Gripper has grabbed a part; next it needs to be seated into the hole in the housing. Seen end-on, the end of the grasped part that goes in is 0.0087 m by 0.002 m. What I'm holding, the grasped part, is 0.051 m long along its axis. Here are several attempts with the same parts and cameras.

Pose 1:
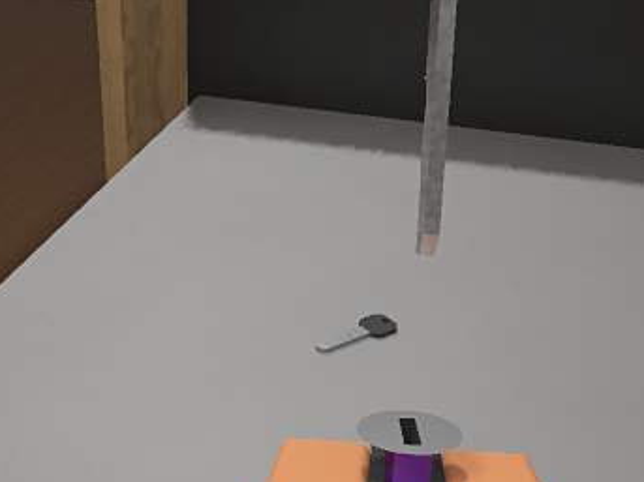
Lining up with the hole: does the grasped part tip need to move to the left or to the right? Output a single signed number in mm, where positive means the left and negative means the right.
0
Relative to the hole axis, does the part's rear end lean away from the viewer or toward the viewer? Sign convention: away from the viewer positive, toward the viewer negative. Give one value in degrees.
+6
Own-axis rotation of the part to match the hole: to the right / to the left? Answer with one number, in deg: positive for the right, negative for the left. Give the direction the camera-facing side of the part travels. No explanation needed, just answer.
-1
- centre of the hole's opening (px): x=409, y=431
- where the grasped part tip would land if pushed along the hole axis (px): x=410, y=431
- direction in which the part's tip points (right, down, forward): [-0.06, 0.99, 0.11]

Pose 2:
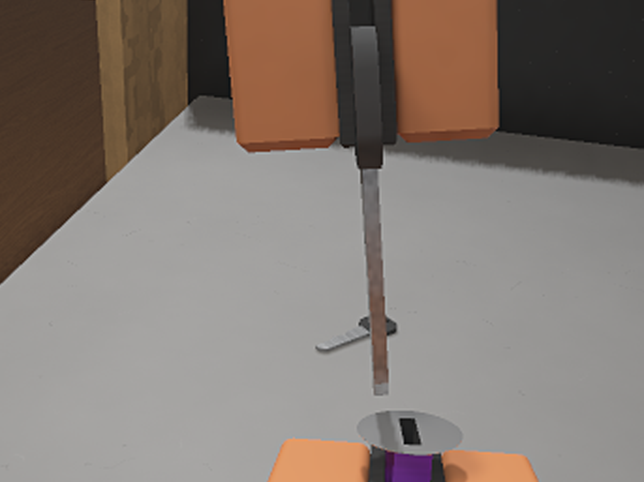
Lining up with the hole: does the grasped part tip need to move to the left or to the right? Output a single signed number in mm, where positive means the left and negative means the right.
-5
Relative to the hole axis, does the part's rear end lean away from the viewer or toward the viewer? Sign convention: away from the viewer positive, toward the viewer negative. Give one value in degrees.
-2
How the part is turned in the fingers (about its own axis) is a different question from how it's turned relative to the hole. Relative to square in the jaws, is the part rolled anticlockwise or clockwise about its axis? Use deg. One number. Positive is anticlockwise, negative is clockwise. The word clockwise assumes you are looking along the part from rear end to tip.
0
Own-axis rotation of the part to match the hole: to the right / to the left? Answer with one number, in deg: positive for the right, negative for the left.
0
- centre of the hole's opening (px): x=409, y=431
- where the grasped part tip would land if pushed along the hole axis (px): x=379, y=410
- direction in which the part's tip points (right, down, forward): [0.06, 0.97, 0.25]

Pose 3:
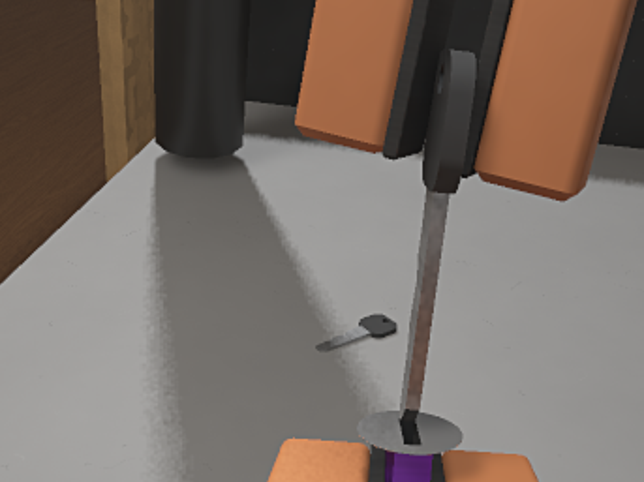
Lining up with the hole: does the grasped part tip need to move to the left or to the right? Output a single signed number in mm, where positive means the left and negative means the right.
-1
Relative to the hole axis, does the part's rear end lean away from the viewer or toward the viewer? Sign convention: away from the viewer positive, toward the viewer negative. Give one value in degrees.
0
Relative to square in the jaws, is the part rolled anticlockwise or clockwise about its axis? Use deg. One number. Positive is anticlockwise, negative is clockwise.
+22
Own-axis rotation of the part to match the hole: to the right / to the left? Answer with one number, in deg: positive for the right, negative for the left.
0
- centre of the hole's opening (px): x=409, y=431
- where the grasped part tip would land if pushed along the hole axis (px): x=406, y=418
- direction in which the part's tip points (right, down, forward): [-0.11, 0.97, 0.22]

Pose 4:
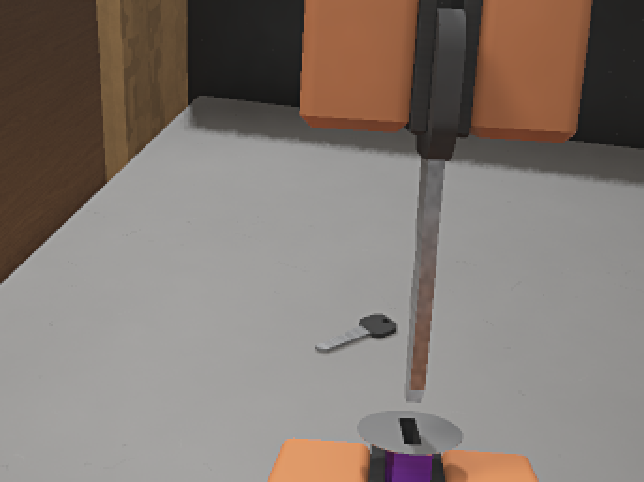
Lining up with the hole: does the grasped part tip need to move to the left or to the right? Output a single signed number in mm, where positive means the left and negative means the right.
0
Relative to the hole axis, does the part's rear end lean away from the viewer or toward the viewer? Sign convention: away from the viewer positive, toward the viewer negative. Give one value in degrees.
0
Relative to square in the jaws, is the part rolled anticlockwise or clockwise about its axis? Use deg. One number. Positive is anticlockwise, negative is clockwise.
0
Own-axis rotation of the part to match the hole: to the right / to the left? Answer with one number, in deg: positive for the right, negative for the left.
0
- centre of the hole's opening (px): x=409, y=431
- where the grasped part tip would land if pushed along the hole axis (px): x=409, y=431
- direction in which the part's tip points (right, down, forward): [-0.06, 0.97, 0.22]

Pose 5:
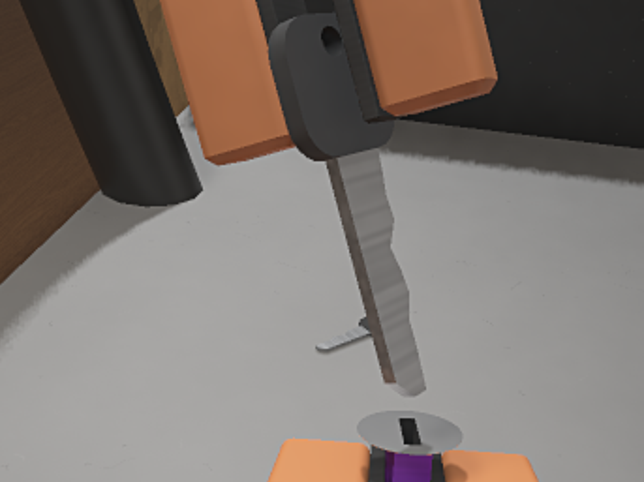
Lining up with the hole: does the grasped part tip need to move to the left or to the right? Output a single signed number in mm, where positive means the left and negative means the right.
0
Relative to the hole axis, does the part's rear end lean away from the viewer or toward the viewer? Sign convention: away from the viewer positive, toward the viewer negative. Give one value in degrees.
+4
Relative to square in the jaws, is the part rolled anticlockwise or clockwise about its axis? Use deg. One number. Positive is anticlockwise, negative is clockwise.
-22
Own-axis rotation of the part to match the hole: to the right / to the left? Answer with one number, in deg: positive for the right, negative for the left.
+42
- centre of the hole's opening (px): x=409, y=431
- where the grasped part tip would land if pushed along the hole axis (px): x=411, y=435
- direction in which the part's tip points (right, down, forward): [0.26, 0.96, 0.11]

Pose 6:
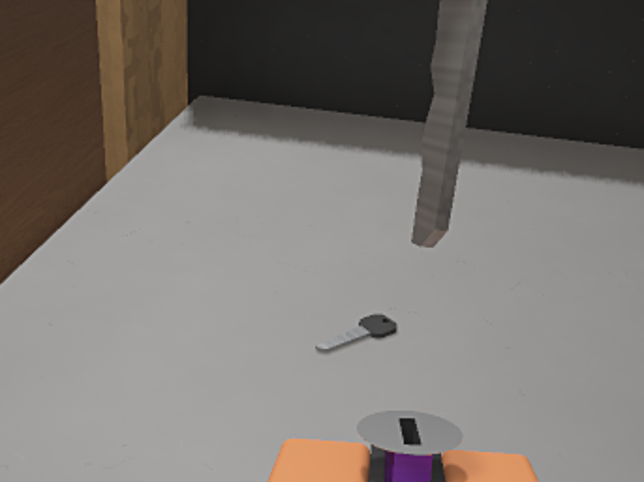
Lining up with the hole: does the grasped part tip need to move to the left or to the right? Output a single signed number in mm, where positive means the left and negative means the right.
0
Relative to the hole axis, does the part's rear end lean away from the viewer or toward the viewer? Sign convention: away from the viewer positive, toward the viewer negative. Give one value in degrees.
+1
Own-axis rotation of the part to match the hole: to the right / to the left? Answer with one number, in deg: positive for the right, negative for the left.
-21
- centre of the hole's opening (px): x=409, y=431
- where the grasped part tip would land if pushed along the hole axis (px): x=407, y=423
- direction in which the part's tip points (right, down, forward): [-0.14, 0.97, 0.22]
